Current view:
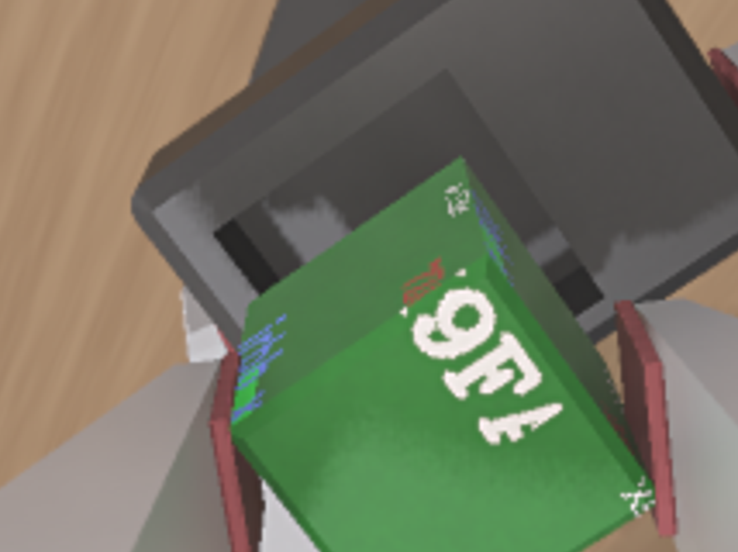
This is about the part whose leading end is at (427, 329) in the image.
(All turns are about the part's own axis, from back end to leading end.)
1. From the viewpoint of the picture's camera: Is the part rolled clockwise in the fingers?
No
